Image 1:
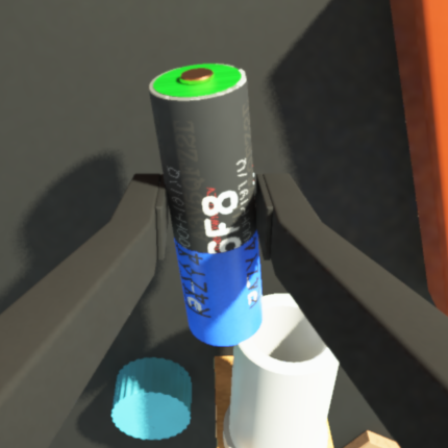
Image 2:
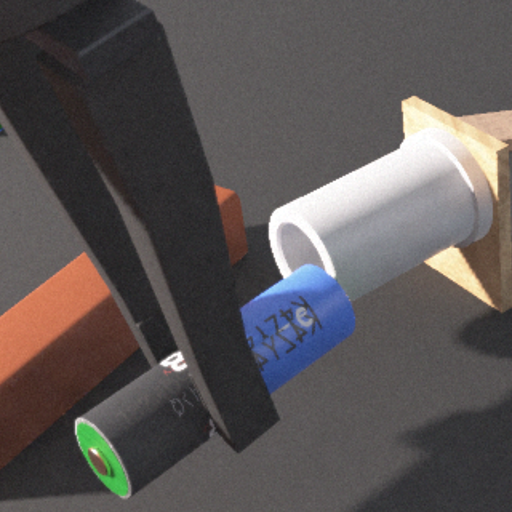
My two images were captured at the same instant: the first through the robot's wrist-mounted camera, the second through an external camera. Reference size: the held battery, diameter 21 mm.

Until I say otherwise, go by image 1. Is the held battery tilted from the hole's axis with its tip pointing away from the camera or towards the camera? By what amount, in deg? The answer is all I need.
Towards, 1 deg
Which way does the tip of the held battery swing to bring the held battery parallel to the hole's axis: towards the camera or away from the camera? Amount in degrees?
Away, 1 deg
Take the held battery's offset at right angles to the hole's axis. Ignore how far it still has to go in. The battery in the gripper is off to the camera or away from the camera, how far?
To the camera, 3.3 mm.
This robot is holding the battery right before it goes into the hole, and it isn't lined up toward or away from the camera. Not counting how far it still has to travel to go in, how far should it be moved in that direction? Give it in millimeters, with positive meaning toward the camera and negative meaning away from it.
-3.3 mm
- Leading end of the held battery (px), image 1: (225,318)
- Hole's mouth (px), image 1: (288,330)
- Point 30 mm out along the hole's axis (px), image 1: (299,249)
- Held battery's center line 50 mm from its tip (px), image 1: (207,162)
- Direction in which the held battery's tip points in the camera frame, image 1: [0.11, 0.83, 0.54]
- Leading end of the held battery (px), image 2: (326,300)
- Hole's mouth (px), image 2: (301,262)
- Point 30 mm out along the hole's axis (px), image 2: (206,311)
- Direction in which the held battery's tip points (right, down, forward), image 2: [0.73, -0.43, 0.54]
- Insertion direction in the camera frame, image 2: [0.80, -0.37, 0.47]
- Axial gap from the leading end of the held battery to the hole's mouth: 5.3 mm
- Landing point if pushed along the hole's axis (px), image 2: (343,291)
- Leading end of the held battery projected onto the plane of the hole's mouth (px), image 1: (225,331)
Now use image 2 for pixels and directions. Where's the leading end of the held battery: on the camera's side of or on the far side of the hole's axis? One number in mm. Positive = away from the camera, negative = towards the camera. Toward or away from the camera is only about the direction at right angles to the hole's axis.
-13.9
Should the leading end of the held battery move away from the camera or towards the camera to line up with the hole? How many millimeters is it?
Away, 13.9 mm
